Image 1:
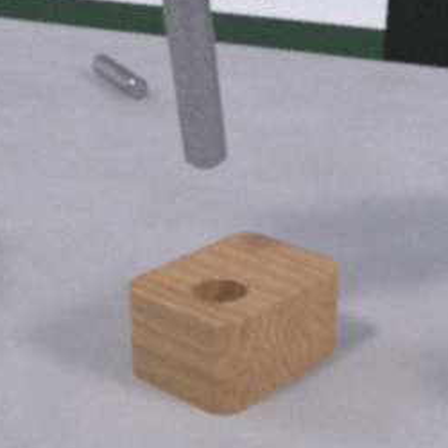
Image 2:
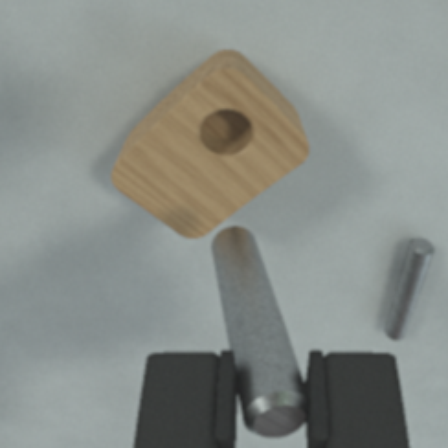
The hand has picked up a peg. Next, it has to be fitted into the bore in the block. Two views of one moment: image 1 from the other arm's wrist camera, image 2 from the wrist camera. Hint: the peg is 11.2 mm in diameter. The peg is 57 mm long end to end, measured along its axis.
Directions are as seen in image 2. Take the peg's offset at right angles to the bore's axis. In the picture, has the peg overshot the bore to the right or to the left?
It has overshot to the right.
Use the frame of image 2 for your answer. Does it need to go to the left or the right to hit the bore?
left
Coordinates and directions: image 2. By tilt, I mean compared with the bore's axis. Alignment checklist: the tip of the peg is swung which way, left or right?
left
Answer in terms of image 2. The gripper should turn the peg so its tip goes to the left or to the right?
So the tip goes to the right.
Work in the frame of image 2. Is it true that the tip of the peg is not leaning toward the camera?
Yes
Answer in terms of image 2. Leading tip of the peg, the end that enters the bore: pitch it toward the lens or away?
Toward the lens
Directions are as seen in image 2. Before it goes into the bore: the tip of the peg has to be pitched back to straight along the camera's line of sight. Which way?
Toward the lens
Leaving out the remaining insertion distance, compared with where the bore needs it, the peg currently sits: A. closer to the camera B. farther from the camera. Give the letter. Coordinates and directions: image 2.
B
